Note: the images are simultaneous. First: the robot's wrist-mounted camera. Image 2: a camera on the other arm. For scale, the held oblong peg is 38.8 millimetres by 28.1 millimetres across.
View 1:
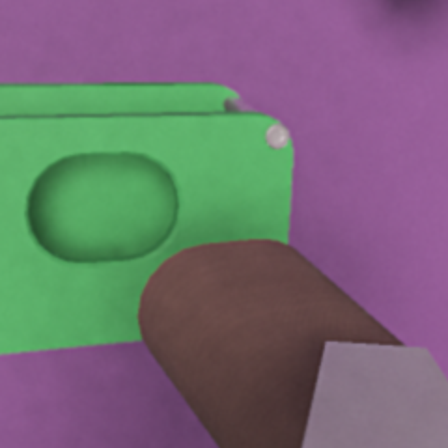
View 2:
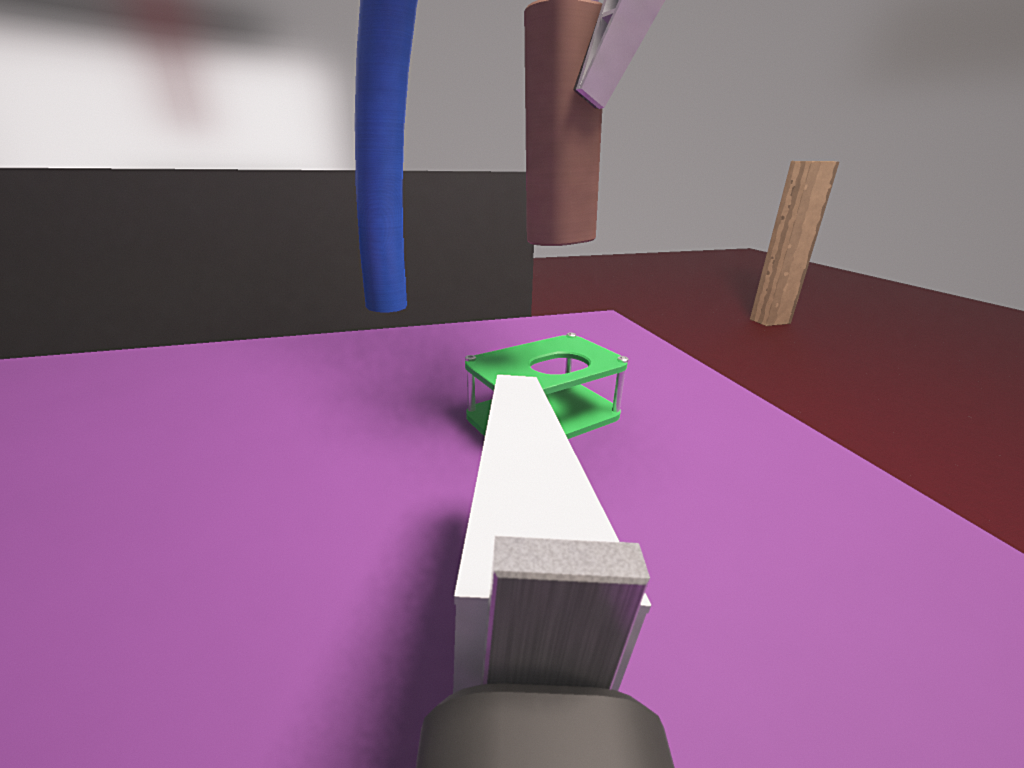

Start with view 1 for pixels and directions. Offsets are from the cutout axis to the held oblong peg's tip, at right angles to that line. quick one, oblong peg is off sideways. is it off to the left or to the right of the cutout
to the right
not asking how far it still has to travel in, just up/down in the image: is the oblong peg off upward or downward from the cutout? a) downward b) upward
b
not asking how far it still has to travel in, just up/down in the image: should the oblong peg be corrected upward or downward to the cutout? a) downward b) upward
a
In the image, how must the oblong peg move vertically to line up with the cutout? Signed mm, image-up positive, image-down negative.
-2.3 mm
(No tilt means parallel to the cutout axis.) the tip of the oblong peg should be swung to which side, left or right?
right
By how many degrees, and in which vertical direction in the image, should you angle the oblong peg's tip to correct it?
2° down
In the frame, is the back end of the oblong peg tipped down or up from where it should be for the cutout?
down
